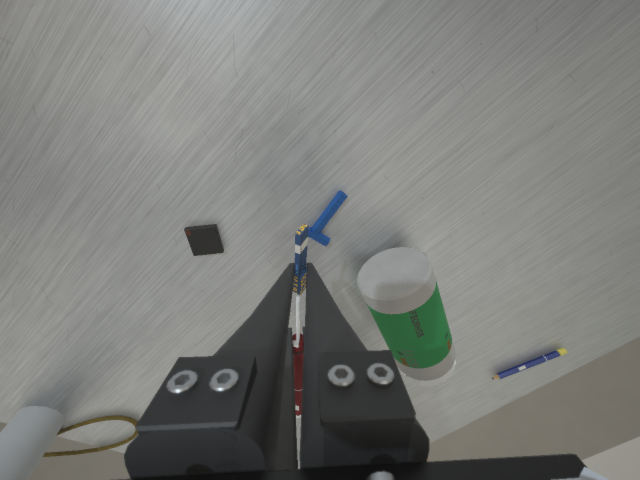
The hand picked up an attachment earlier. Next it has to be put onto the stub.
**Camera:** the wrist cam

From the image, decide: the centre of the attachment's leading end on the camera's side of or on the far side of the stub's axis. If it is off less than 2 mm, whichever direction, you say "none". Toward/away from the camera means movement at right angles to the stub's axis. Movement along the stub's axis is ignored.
none
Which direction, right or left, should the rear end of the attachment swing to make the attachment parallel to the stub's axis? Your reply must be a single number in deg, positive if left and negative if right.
2
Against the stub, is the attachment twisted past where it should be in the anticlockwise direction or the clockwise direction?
clockwise
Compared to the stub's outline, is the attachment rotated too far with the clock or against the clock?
with
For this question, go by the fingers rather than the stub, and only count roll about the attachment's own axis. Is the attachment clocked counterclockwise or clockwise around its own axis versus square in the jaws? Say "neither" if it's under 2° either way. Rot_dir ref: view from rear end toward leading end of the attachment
Clockwise
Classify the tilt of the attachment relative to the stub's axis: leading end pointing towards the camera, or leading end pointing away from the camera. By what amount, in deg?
Away, 12°
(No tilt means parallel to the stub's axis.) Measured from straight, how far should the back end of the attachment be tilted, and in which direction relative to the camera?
12°, away from the camera
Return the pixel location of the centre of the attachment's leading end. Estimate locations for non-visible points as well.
[299, 287]
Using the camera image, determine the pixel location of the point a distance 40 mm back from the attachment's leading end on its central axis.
[301, 236]
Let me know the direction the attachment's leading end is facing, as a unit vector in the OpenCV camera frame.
[-0.09, 0.73, 0.68]
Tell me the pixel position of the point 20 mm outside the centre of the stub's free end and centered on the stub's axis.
[297, 272]
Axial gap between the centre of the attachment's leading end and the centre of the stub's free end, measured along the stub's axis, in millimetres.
8.6 mm
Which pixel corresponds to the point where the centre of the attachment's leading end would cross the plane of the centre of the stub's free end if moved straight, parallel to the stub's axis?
[299, 298]
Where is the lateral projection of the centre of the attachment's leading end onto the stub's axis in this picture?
[297, 288]
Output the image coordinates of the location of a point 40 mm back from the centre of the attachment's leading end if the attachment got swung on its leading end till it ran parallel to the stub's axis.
[299, 227]
